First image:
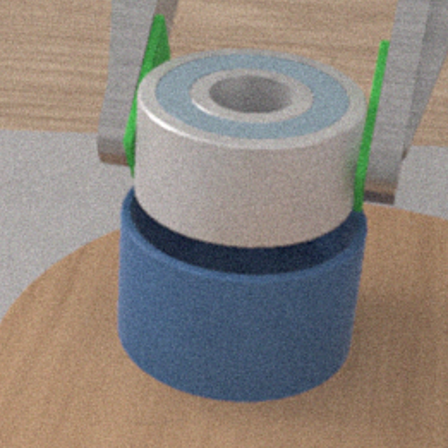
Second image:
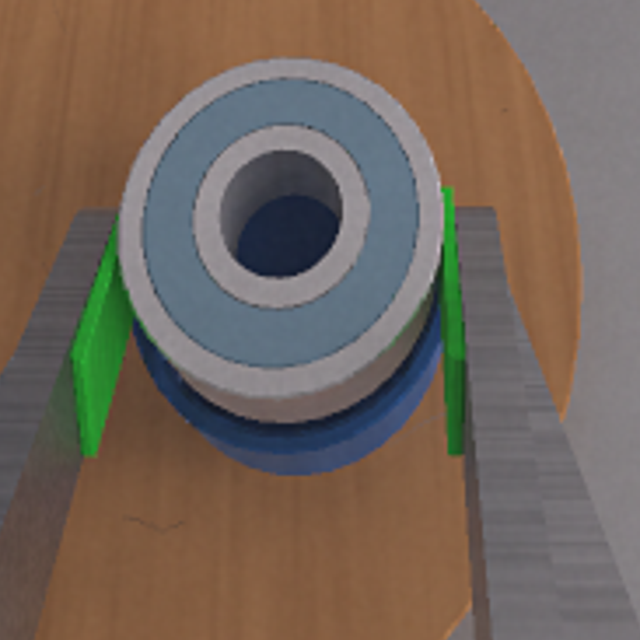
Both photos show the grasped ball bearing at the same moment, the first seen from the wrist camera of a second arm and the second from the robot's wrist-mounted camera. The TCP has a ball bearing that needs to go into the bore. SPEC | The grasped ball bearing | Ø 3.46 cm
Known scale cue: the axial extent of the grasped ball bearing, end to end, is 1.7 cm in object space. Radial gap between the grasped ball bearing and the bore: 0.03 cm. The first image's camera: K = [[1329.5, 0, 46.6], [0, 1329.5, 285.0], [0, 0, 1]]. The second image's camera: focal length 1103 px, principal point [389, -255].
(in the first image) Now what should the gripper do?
It's lined up and straight, so push it straight in.
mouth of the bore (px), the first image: [243, 212]
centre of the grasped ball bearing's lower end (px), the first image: [243, 188]
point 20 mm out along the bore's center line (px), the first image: [253, 100]
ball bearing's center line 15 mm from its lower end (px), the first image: [250, 103]
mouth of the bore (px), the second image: [291, 261]
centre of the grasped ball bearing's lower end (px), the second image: [292, 252]
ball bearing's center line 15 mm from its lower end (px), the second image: [282, 216]
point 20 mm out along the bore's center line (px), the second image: [278, 213]
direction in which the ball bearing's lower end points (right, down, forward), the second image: [0.00, 0.62, 0.79]
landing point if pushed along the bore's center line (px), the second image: [294, 261]
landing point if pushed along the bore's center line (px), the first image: [241, 212]
